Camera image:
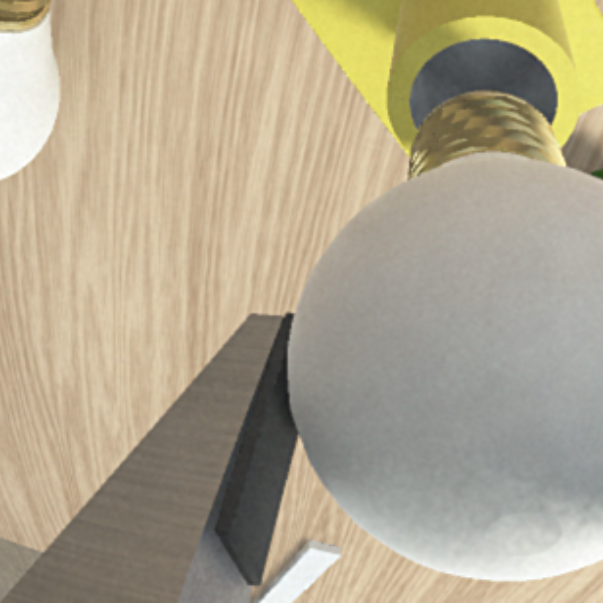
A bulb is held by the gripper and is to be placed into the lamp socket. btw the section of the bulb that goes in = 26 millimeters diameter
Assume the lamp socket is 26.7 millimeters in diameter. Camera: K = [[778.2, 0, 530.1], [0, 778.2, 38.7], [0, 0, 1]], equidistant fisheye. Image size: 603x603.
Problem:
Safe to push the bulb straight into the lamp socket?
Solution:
Not yet. Swing the bulb's rear end 12° away from the camera, pivoting on its leading end. Move the bulb 0.42 cm toward the camera. Then slide it straight in.
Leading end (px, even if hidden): (484, 157)
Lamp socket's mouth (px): (483, 104)
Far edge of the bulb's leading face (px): (488, 217)
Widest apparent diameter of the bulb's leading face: 138 px
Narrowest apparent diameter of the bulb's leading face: 124 px
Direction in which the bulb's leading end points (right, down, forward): [-0.09, -0.28, 0.96]
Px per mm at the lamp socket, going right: 5.6
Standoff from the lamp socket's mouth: 1.04 cm
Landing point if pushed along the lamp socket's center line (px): (483, 123)
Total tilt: 12°
